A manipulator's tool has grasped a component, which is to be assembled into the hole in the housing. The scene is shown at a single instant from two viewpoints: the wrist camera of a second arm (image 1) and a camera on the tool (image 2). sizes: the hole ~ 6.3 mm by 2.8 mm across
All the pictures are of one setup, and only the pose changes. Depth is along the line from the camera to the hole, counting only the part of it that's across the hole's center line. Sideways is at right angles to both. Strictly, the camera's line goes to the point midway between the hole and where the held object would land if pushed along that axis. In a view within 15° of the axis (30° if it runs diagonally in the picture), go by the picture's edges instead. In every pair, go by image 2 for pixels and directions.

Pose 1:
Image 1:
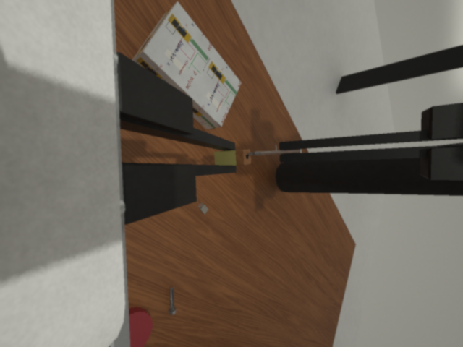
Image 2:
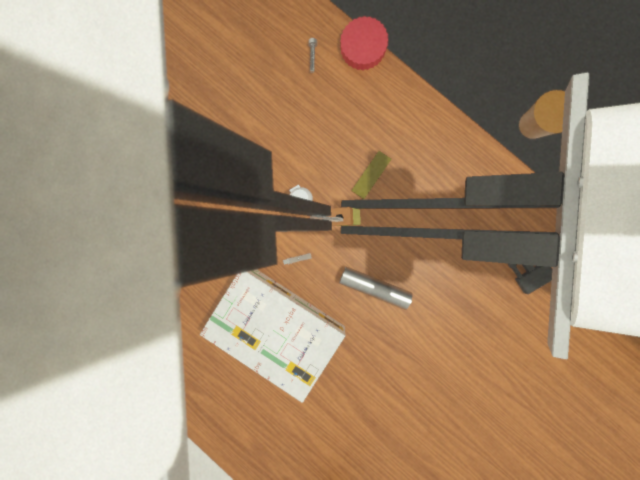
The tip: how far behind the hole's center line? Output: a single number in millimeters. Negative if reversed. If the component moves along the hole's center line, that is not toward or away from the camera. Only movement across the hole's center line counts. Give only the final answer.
-1
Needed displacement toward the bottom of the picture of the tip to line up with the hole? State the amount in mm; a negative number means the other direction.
-2
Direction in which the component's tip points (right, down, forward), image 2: [0.40, -0.03, 0.92]

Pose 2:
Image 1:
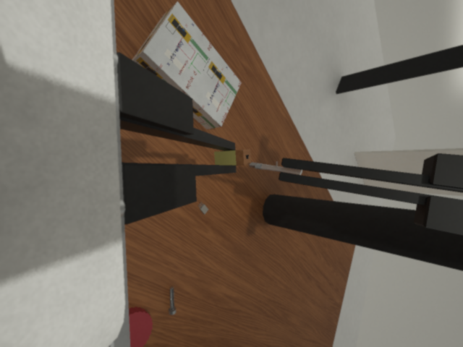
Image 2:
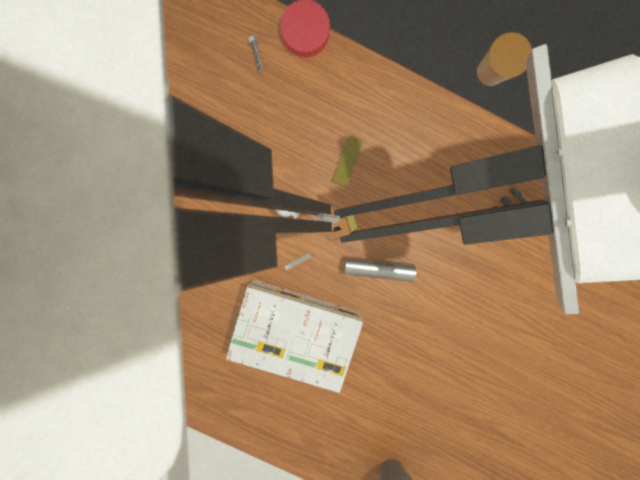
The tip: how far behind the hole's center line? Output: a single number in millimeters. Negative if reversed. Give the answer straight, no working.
-4
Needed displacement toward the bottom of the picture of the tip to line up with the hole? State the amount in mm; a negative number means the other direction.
5
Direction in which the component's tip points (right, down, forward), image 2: [0.32, -0.03, 0.95]

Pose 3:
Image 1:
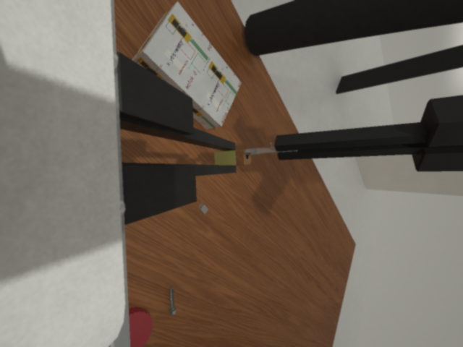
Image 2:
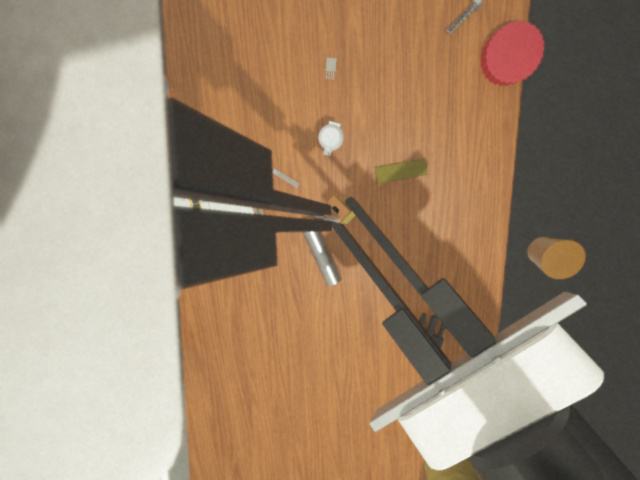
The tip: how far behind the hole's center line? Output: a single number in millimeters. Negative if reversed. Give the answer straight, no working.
-2
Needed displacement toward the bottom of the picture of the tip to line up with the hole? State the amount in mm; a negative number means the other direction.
-6
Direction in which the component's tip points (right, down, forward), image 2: [0.33, -0.05, 0.94]

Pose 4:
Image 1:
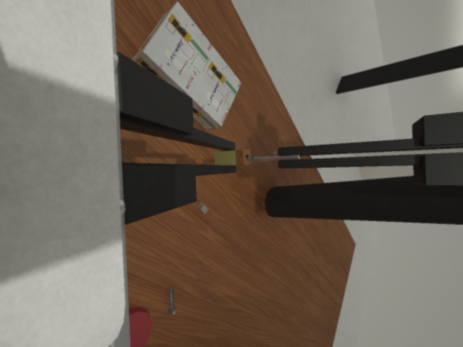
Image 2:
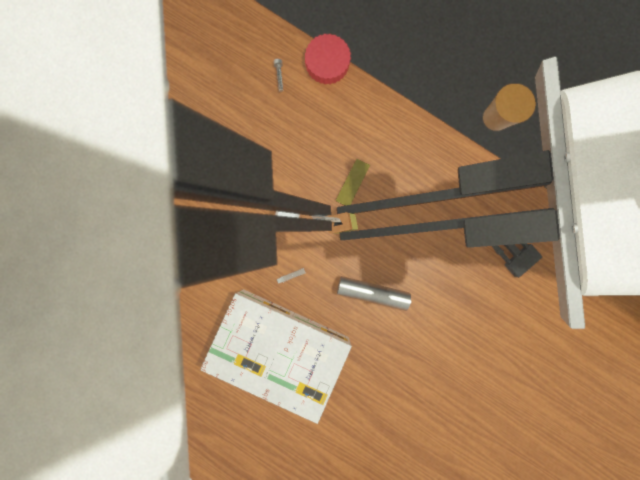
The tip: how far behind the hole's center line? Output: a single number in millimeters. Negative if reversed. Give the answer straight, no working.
1
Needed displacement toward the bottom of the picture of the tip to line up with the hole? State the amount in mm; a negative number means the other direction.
2
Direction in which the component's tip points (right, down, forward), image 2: [0.32, -0.03, 0.95]

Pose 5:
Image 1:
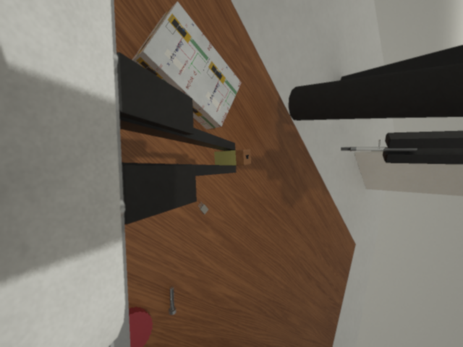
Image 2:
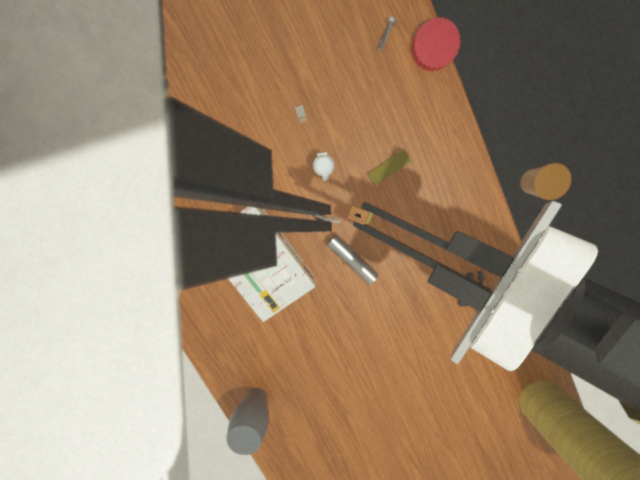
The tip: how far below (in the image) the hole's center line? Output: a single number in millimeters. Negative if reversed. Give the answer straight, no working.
2
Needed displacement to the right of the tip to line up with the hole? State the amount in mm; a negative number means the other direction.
0
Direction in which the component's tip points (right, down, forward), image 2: [0.32, -0.03, 0.95]

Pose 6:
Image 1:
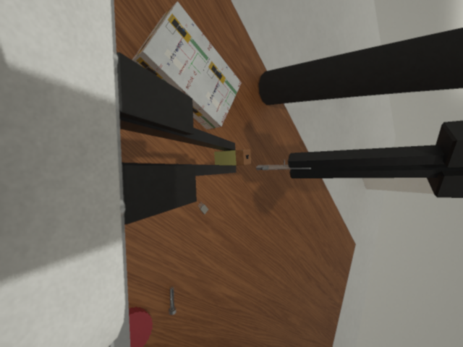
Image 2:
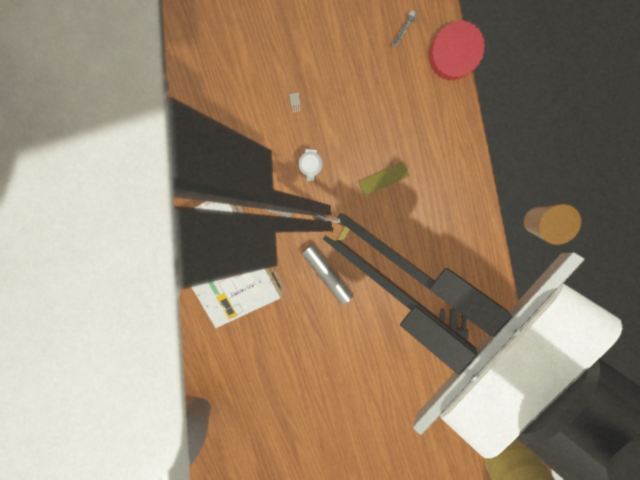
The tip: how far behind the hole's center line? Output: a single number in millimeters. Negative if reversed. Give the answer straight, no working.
-7
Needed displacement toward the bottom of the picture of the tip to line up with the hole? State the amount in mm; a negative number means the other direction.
6
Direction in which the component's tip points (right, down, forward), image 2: [0.32, -0.03, 0.95]
